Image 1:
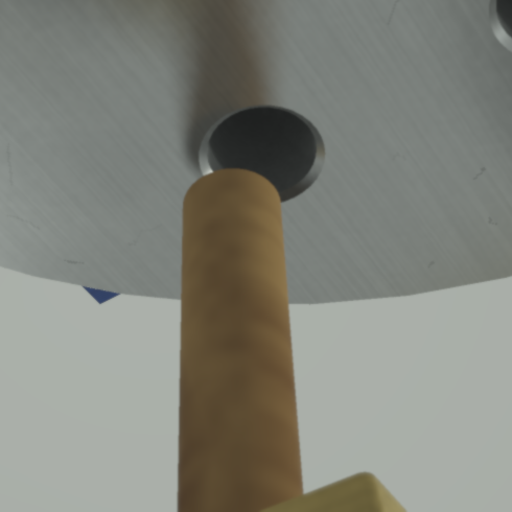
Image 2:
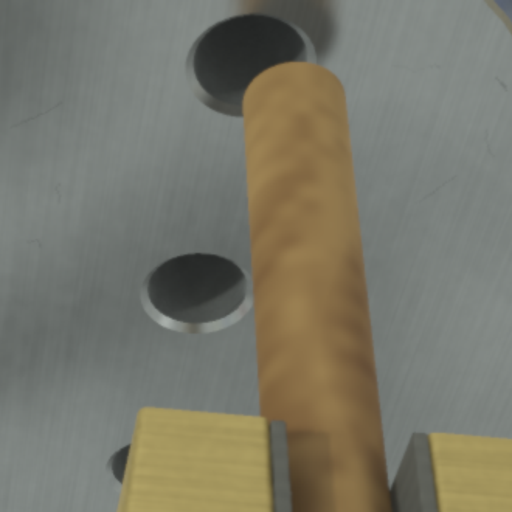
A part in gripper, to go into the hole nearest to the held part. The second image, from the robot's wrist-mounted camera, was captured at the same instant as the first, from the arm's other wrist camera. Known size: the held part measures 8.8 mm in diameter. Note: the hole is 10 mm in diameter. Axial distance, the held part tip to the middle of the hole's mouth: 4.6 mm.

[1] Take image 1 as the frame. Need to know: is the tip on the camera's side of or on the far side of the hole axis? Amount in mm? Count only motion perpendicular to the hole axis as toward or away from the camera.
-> far side, 2 mm
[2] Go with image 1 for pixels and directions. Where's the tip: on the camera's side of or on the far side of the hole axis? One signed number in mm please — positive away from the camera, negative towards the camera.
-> 2
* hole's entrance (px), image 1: (261, 157)
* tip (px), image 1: (231, 207)
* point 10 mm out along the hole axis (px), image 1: (266, 228)
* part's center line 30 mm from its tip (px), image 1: (239, 477)
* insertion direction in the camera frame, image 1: [0.03, -0.64, 0.77]
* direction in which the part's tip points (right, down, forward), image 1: [0.03, -0.64, 0.77]
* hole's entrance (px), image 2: (250, 66)
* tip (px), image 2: (294, 102)
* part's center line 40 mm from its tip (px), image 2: (324, 463)
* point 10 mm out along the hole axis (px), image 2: (255, 142)
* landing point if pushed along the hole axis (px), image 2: (291, 68)
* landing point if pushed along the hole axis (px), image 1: (230, 175)
